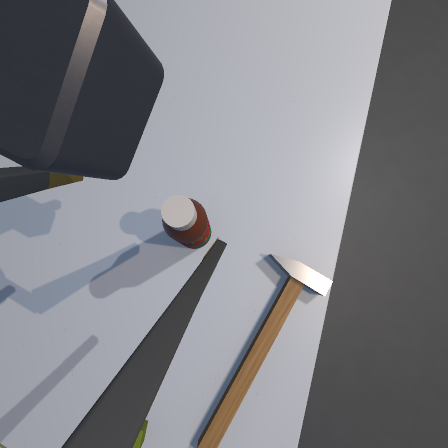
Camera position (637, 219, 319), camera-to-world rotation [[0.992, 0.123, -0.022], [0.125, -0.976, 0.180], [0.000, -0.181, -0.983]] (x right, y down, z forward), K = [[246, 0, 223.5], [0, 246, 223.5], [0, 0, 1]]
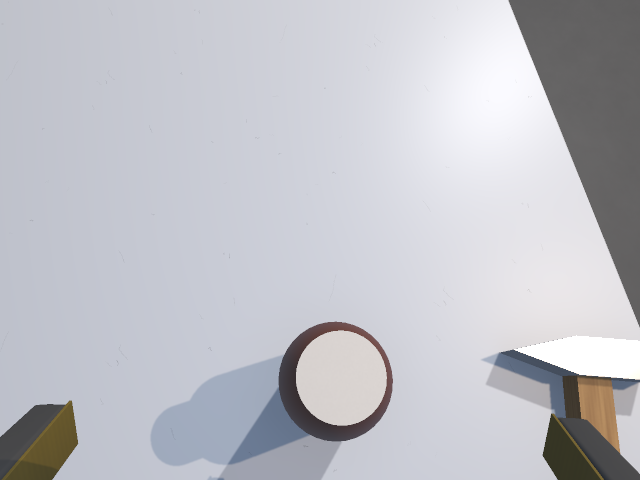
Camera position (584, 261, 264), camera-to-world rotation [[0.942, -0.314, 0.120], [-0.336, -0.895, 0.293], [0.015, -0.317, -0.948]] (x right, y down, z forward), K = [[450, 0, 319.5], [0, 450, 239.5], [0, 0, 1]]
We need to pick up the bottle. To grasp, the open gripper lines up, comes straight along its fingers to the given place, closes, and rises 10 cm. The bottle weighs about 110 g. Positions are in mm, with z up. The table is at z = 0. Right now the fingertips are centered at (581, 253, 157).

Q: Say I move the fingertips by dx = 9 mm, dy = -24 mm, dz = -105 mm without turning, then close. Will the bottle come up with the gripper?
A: No
